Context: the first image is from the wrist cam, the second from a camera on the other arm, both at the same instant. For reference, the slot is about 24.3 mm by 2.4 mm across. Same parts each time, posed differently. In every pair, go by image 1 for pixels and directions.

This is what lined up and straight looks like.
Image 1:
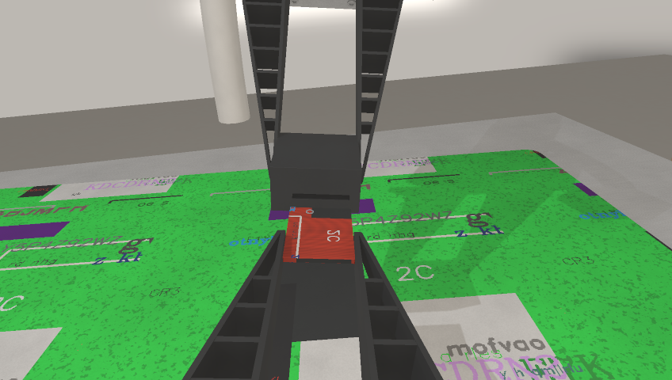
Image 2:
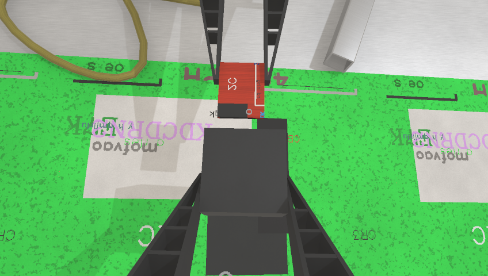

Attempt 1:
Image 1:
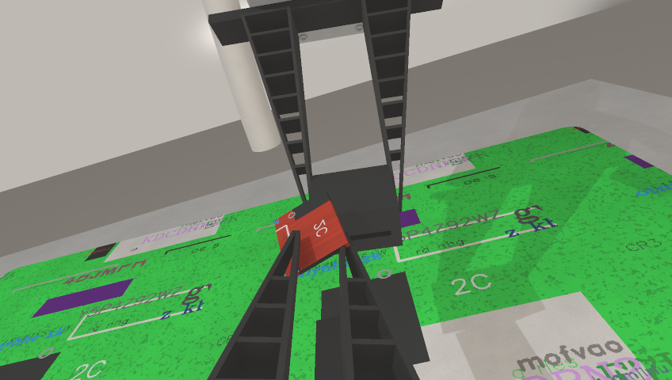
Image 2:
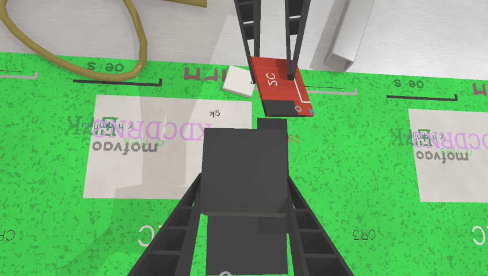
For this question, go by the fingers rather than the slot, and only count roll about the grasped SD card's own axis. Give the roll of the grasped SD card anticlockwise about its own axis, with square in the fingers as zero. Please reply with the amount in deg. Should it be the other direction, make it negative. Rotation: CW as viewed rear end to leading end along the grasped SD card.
31
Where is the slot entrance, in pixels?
(362, 236)
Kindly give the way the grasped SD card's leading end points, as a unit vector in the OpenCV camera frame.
[-0.25, -0.55, 0.80]
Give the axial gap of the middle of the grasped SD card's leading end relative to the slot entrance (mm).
3.4

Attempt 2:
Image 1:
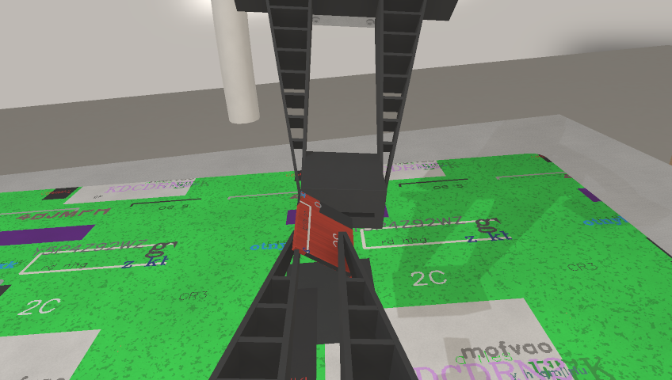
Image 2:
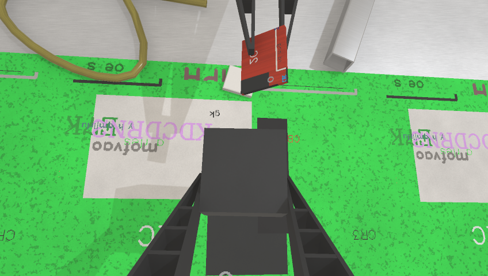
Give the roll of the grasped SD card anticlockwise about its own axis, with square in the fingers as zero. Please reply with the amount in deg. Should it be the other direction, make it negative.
-31
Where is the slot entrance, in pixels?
(348, 214)
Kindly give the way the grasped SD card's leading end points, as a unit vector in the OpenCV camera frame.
[-0.01, -0.56, 0.83]
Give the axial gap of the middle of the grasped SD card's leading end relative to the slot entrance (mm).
19.0

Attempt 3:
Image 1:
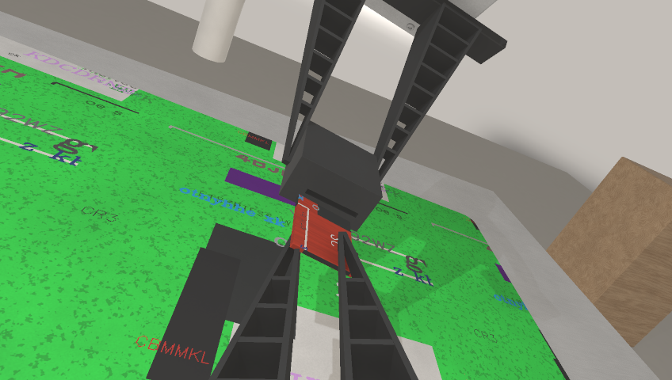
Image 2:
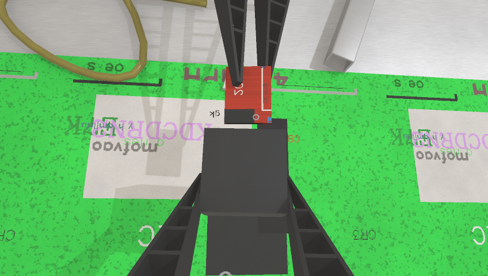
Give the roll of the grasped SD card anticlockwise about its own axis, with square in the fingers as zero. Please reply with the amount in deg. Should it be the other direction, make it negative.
-31
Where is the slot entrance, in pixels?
(332, 203)
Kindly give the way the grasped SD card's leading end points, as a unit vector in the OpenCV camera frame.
[-0.02, -0.49, 0.87]
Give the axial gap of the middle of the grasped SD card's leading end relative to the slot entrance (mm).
7.5

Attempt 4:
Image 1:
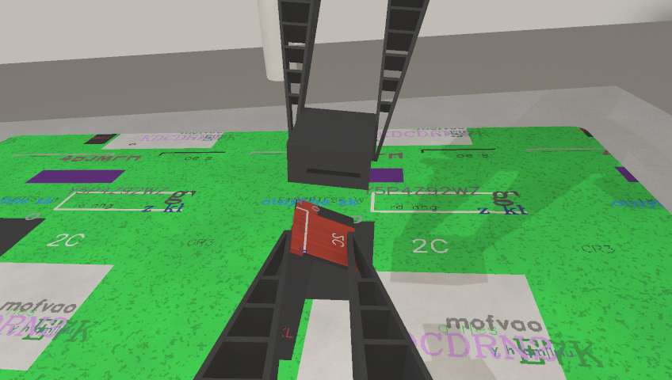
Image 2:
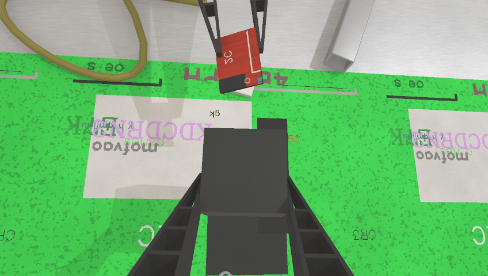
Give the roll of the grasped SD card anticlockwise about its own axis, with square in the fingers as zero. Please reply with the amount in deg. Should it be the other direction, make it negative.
-21
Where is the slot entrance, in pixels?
(333, 173)
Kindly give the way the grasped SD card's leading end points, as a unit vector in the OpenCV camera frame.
[-0.02, -0.49, 0.87]
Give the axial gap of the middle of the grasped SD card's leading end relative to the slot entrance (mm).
27.1

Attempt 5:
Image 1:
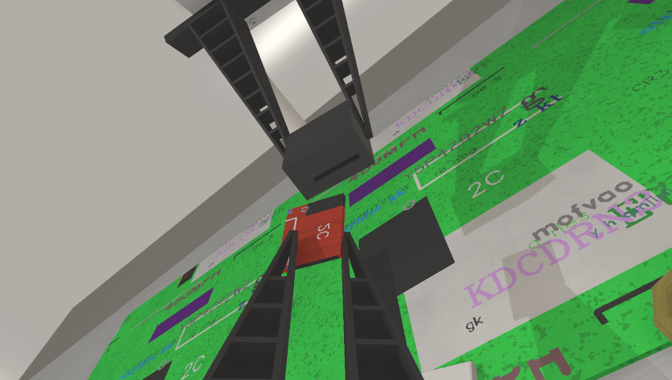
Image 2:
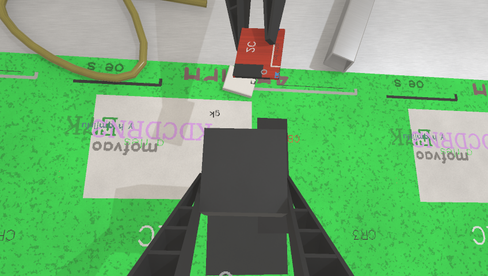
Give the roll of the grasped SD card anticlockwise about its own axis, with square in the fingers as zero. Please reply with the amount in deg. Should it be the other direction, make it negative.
26
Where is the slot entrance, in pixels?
(336, 168)
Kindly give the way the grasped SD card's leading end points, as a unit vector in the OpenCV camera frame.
[0.04, -0.62, 0.78]
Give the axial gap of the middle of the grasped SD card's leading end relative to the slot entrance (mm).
30.8
